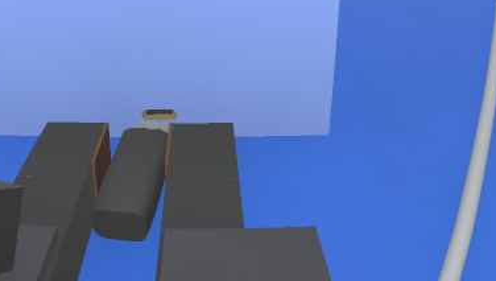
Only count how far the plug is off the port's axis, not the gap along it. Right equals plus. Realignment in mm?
1.0 mm
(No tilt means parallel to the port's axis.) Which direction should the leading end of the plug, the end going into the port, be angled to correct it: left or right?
left
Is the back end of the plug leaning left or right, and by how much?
Left, 6°
